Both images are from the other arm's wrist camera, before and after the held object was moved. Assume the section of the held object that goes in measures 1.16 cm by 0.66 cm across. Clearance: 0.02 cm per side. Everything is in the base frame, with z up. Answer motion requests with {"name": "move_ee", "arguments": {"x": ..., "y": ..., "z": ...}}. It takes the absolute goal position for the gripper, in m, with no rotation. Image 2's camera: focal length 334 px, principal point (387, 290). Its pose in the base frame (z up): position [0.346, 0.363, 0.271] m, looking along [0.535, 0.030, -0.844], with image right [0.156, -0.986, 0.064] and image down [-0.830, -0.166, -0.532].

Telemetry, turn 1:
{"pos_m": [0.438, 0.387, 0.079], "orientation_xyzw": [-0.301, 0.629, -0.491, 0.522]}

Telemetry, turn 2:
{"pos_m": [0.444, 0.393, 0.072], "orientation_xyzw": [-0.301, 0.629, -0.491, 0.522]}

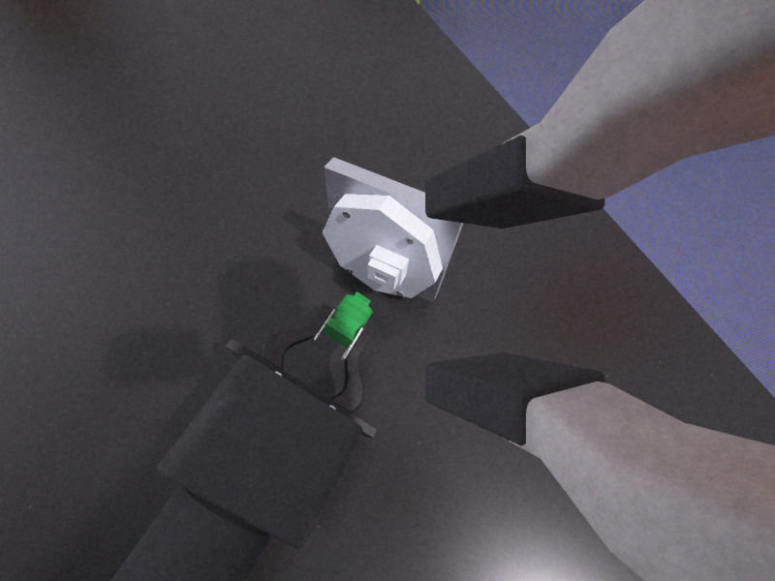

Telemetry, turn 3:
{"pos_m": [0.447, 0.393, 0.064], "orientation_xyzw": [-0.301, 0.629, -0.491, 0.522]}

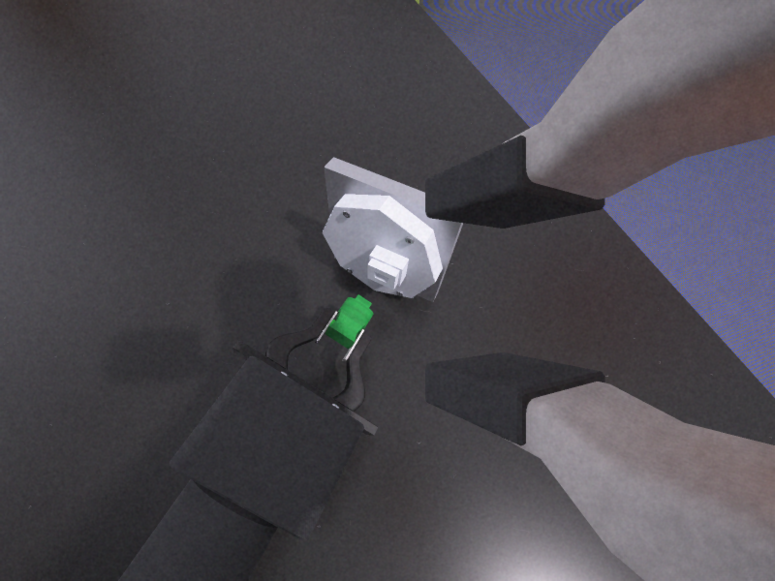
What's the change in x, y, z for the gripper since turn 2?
[0.003, 0.000, -0.008]
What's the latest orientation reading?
[-0.301, 0.629, -0.491, 0.522]
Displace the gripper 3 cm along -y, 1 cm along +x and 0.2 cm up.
{"name": "move_ee", "arguments": {"x": 0.457, "y": 0.363, "z": 0.066}}
